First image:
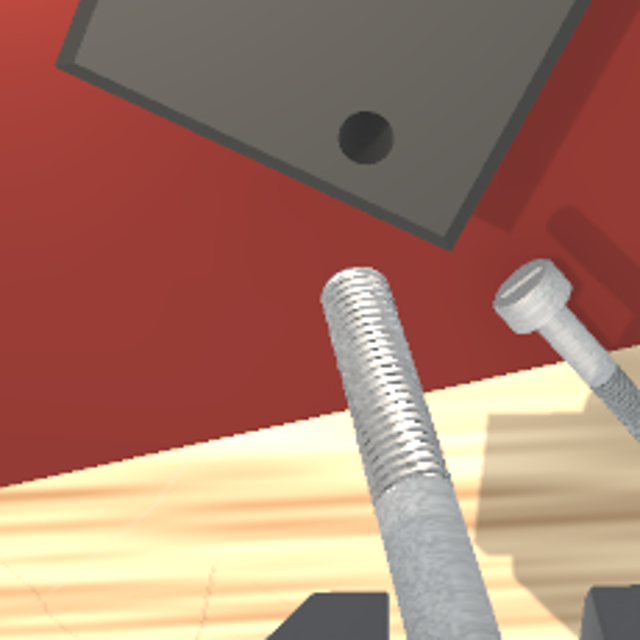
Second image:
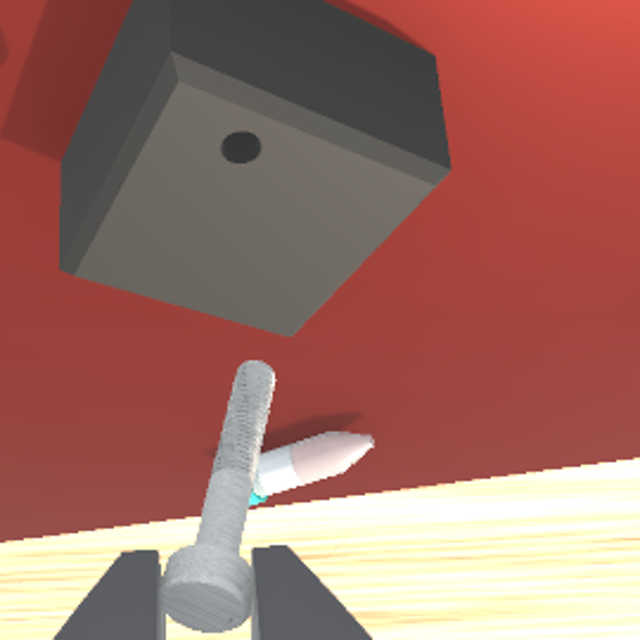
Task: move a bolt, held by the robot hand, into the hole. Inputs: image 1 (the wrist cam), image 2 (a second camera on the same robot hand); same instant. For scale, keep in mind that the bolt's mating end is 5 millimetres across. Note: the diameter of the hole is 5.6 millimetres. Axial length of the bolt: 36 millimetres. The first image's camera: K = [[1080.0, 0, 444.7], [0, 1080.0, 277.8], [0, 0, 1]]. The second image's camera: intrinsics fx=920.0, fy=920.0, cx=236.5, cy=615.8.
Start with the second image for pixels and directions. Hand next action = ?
Swing the bolt's back end 11° to the right and 19° further from the camera, pivoting on its tip. Move the bolt 1.0 mm further from the camera. Then slide it straight in.

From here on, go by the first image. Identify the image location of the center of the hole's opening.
[366, 138]

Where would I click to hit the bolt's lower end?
[354, 291]

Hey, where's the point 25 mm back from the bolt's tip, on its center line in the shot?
[440, 591]

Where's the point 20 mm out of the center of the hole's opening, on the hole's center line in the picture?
[361, 203]

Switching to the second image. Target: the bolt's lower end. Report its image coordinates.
[256, 375]

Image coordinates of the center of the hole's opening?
[241, 147]

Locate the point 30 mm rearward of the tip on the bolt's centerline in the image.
[214, 560]

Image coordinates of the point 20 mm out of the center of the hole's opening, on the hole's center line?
[248, 270]

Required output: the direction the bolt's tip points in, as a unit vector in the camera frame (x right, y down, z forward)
[0.16, -0.80, 0.58]

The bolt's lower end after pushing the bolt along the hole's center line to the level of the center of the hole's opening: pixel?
[242, 142]

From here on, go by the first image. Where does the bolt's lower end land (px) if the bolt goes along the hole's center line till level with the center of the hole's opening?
[365, 147]
